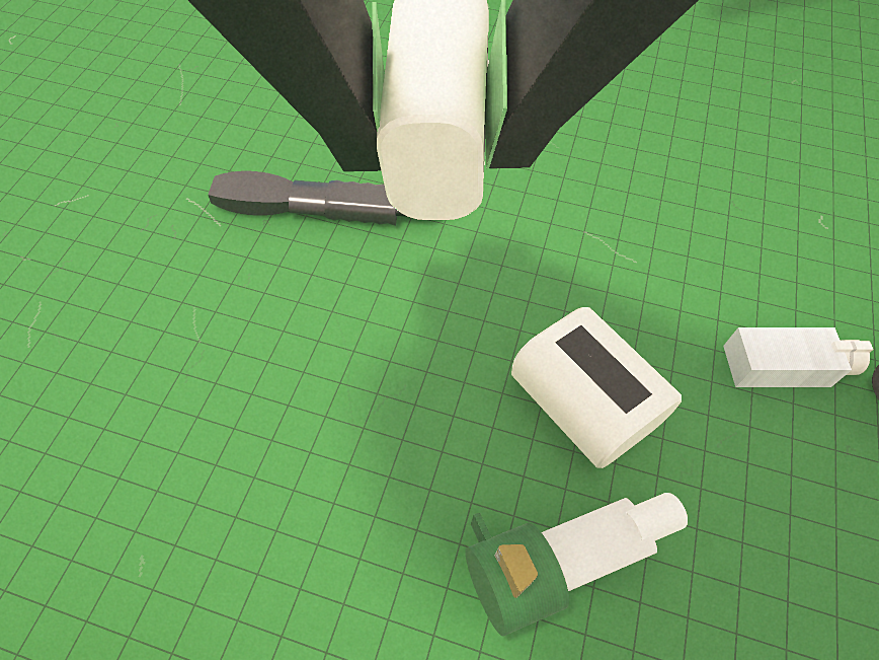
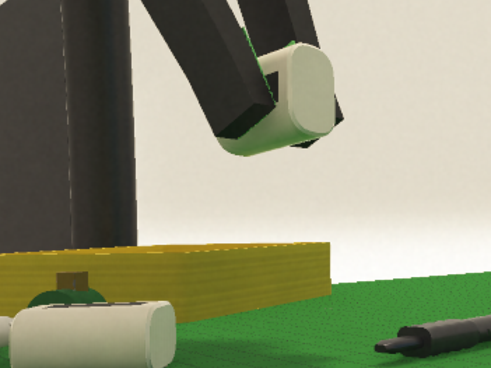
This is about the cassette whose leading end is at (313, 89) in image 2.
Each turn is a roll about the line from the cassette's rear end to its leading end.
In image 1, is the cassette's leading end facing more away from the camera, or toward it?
away
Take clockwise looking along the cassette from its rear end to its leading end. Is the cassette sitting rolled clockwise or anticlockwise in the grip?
anticlockwise
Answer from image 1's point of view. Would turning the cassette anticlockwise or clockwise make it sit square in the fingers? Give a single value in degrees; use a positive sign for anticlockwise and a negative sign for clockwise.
-5
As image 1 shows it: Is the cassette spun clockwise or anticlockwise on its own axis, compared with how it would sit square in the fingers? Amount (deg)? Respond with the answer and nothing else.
anticlockwise, 5 degrees
